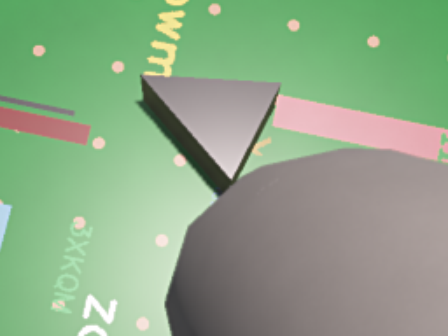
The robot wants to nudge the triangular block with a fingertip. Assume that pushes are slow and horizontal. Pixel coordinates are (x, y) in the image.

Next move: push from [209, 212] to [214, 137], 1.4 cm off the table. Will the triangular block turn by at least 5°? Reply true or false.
true
